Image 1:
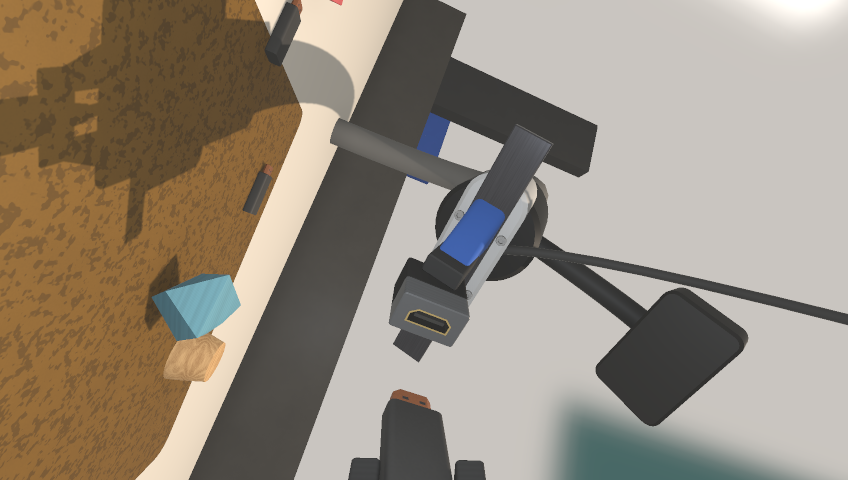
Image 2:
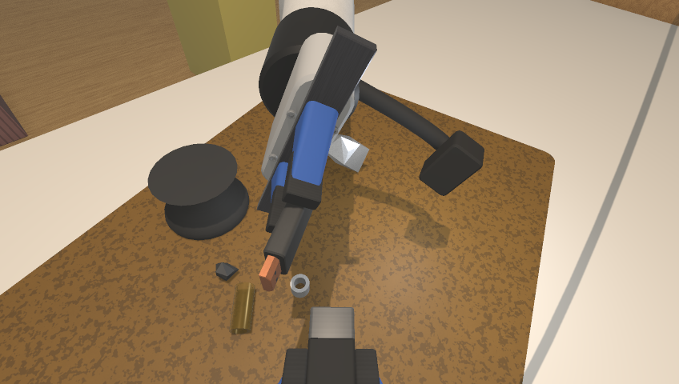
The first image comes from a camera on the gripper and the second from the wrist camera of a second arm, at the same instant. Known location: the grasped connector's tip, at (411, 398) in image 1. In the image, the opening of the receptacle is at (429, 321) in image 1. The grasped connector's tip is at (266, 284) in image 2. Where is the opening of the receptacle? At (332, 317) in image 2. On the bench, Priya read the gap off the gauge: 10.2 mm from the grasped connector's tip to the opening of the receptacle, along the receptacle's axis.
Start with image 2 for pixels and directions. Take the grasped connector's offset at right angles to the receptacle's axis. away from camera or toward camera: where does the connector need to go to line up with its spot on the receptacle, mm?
away from camera, 2.4 mm
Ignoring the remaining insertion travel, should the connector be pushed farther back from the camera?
Yes.
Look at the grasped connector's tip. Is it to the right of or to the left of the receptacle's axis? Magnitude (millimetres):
26.1 mm left
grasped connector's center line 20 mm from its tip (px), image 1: (413, 440)
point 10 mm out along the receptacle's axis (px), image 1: (428, 341)
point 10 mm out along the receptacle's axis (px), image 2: (332, 291)
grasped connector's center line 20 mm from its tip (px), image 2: (285, 241)
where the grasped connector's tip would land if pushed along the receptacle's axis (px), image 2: (261, 312)
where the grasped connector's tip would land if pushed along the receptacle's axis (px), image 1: (412, 375)
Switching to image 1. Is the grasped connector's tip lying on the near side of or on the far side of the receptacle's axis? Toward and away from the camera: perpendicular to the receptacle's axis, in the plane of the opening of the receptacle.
far side
